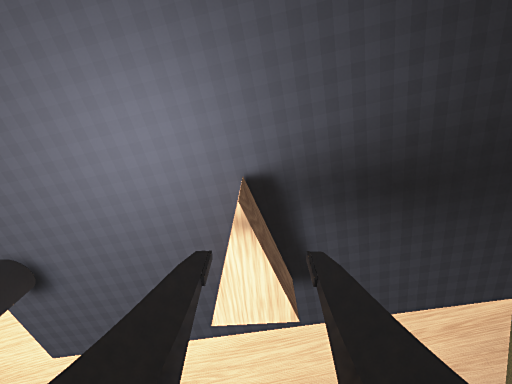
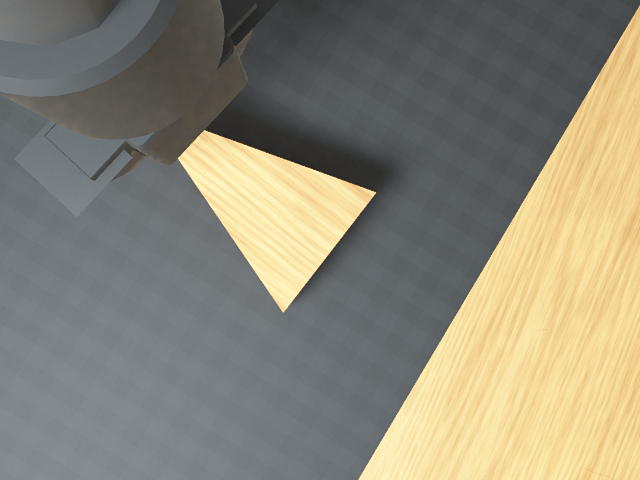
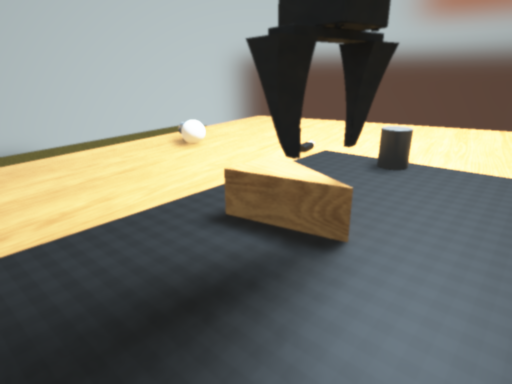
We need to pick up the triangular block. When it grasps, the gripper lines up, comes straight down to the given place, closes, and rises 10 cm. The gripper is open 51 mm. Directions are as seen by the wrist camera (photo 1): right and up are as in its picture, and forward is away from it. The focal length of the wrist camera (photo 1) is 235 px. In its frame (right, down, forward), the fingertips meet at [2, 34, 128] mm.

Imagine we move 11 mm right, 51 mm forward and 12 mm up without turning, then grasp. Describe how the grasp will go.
A finger hits the triangular block on the way in.

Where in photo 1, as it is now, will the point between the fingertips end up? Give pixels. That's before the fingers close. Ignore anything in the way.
[273, 221]

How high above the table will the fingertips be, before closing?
18 mm
